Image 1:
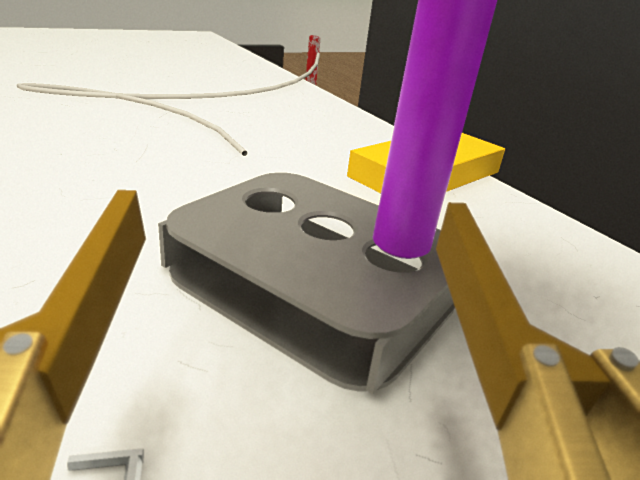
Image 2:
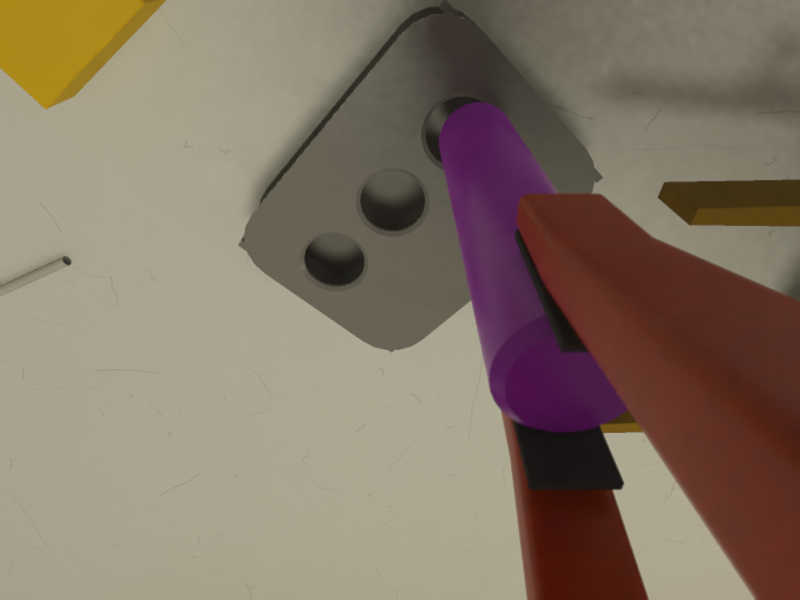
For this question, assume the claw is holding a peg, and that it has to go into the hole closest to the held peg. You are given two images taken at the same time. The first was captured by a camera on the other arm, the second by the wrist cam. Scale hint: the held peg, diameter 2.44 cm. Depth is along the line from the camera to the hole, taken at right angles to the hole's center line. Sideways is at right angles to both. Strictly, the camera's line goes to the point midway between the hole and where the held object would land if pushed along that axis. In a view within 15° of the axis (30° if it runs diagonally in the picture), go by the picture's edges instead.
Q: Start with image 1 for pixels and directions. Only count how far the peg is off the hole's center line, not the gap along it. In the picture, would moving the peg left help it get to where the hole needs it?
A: Yes
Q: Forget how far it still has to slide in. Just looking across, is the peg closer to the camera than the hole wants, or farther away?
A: closer
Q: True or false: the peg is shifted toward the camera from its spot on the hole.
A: True
